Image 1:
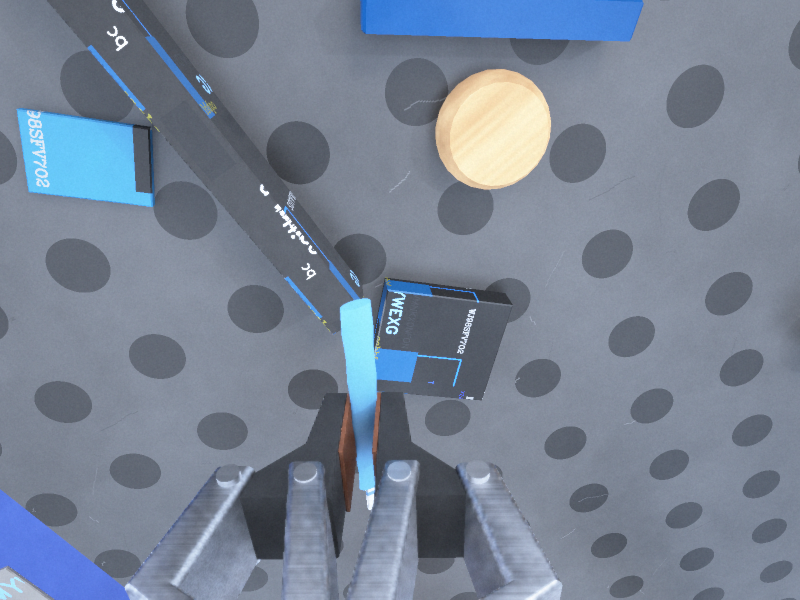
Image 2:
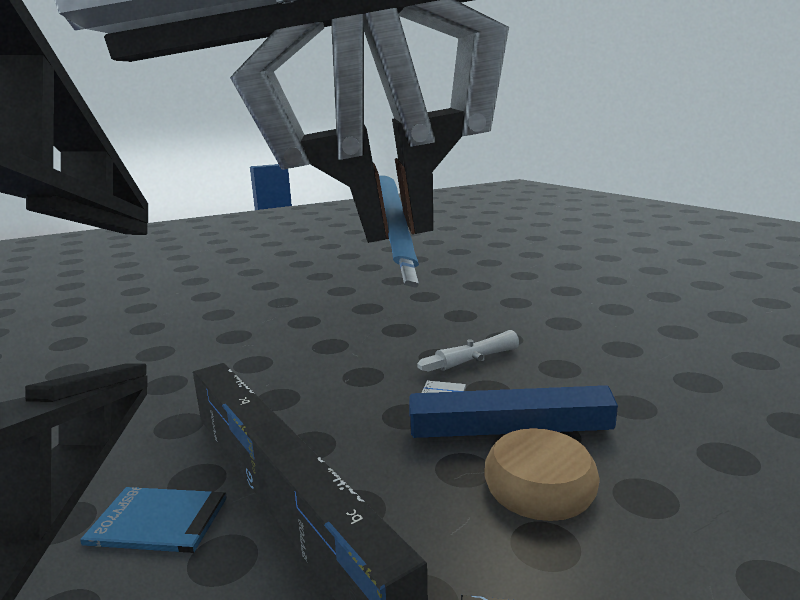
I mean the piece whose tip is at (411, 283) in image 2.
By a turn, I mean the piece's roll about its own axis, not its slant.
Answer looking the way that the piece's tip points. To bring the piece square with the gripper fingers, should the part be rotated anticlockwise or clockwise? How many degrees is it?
Clockwise, 26°

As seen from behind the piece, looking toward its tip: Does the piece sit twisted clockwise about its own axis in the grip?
No
